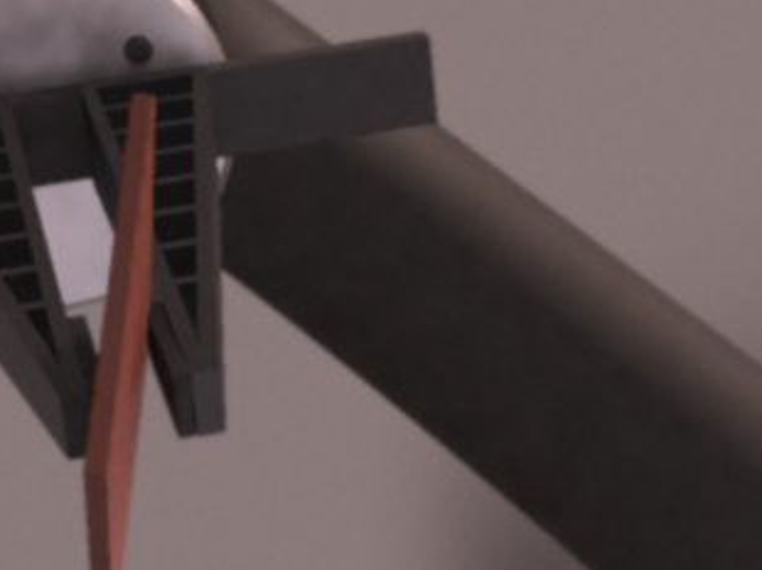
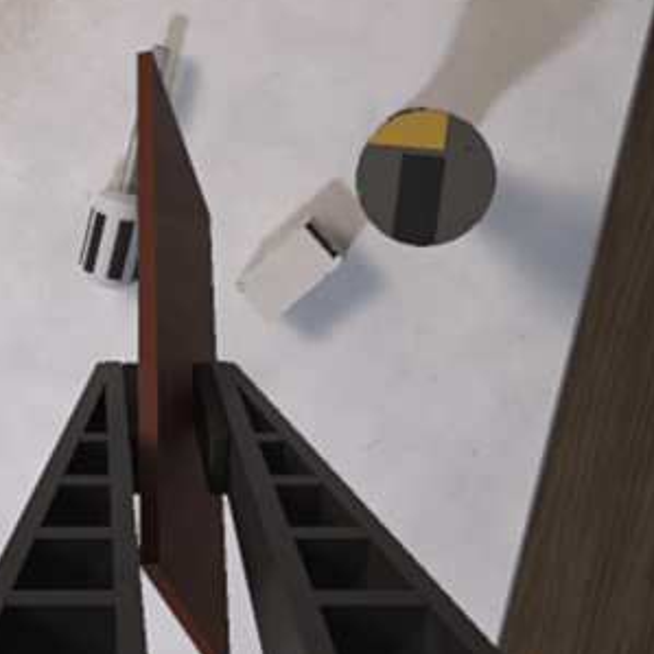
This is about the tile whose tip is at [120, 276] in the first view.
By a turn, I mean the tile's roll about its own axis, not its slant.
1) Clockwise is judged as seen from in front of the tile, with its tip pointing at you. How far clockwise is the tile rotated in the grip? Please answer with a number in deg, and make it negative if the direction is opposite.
17

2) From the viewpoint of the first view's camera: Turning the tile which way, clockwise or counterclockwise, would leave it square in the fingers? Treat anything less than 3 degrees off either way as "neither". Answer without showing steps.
Counterclockwise

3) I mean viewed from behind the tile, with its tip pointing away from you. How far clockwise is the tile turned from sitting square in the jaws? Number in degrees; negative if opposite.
-17

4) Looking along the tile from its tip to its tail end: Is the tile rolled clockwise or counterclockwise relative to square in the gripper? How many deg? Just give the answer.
Clockwise, 17 degrees
